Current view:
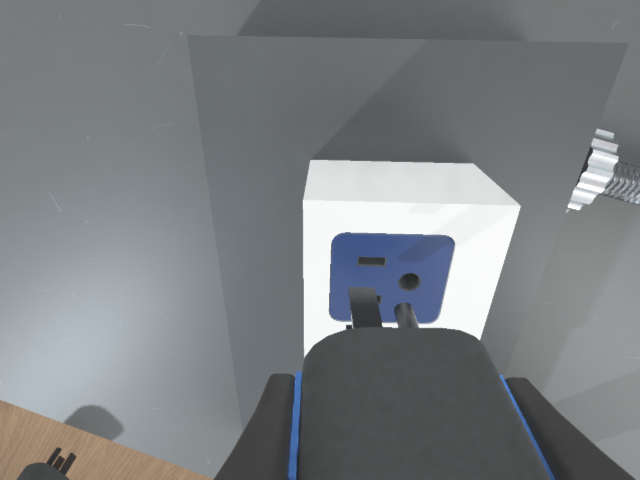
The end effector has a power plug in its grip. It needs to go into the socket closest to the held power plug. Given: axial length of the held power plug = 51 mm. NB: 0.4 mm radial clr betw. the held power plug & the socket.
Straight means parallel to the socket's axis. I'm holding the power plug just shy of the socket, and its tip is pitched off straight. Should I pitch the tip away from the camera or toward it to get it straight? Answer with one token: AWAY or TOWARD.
AWAY
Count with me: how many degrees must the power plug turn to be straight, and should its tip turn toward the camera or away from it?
4.9 degrees, away from the camera.
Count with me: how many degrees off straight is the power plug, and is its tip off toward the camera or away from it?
4.9 degrees, toward the camera.
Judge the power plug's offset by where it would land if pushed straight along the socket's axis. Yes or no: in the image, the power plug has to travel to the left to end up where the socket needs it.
No
